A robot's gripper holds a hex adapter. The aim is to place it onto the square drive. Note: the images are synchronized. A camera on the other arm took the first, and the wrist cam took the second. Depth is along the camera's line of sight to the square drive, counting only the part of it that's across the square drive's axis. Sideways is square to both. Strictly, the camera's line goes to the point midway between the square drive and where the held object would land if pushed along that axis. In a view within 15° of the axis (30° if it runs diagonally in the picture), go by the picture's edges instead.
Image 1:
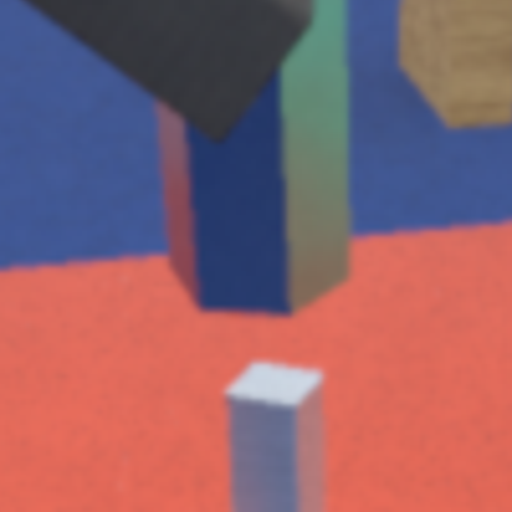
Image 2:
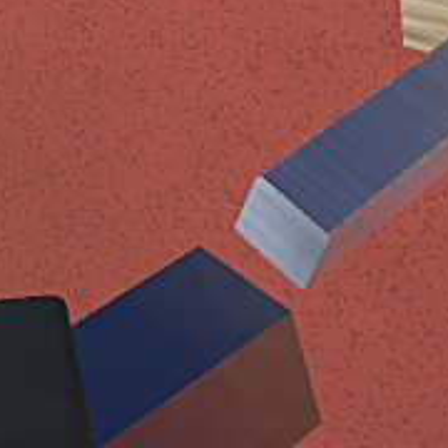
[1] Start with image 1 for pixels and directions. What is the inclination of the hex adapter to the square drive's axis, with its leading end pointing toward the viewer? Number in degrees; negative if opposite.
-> -6
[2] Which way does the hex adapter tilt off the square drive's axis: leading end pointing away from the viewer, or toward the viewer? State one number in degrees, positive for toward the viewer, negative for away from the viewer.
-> -6
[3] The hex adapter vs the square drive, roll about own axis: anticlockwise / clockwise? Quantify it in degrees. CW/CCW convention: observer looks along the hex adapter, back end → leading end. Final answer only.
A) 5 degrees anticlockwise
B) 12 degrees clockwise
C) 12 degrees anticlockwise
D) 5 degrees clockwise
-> C
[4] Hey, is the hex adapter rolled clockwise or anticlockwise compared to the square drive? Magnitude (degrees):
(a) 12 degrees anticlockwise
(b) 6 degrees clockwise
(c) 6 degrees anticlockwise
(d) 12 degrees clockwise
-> a
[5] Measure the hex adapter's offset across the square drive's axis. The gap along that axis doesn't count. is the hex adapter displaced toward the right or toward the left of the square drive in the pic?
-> toward the left
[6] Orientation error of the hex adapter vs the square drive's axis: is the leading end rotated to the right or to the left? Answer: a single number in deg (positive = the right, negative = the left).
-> 1
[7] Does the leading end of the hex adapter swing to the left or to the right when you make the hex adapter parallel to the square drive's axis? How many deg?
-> 1 degree left
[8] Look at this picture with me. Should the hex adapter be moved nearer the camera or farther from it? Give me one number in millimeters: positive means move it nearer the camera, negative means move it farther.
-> +7 mm
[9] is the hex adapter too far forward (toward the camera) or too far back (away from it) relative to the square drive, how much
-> too far back, 7 mm
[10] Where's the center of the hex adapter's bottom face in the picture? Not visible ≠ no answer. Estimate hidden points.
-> [260, 275]
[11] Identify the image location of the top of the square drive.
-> [274, 383]
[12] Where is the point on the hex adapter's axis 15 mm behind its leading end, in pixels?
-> [254, 161]
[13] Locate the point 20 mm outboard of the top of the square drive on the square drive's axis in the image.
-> [270, 228]
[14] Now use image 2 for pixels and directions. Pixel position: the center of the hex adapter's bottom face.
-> [230, 349]
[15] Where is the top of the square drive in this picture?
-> [280, 232]
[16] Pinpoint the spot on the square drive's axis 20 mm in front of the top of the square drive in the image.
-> [154, 329]
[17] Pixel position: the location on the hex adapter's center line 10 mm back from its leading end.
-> [166, 394]
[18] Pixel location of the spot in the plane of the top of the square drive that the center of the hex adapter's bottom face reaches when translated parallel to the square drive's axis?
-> [295, 295]
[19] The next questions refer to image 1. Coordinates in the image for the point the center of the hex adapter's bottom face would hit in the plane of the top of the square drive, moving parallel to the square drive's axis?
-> [262, 357]
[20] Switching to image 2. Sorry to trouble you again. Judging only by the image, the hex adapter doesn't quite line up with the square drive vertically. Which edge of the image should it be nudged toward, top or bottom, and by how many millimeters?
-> Top, 6 mm
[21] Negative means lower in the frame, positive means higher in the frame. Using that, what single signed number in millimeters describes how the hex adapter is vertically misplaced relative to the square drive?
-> -6 mm
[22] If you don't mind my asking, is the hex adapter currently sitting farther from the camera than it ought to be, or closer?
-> farther
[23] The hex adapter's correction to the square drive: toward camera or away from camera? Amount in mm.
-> Toward camera, 5 mm.
